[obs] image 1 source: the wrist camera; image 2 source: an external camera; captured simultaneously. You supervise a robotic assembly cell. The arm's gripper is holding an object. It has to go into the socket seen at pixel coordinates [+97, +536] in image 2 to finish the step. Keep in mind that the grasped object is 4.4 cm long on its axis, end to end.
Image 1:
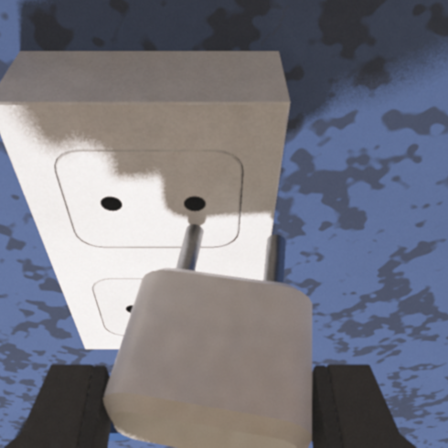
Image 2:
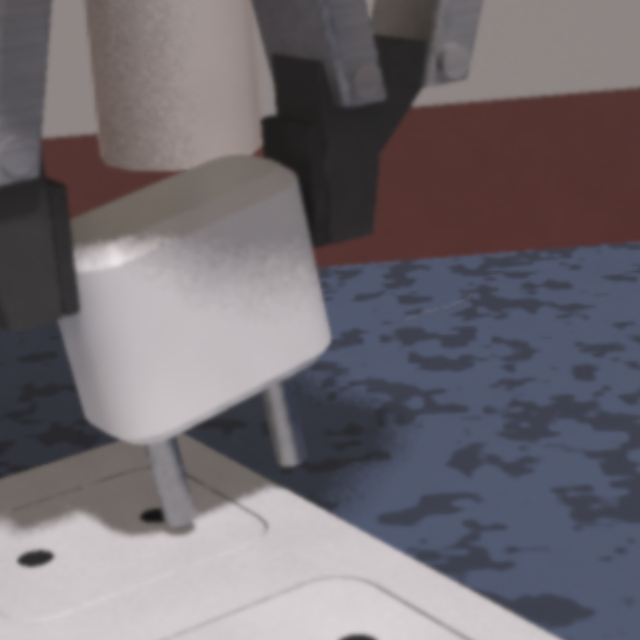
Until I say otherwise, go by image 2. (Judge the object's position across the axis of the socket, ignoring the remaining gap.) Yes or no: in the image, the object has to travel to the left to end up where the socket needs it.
Yes
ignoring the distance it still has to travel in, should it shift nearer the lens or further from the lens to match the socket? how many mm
nearer the lens, 3 mm
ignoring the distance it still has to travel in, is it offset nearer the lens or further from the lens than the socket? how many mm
further from the lens, 3 mm
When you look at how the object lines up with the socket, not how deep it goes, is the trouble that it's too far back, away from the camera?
Yes
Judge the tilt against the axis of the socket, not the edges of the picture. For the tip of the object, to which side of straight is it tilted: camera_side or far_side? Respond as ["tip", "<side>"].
["tip", "far_side"]
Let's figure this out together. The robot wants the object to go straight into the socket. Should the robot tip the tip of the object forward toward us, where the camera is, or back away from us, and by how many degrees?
Forward toward us, 5 degrees.
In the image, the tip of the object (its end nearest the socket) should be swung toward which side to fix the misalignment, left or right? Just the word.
left
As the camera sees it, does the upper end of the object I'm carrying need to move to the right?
Yes
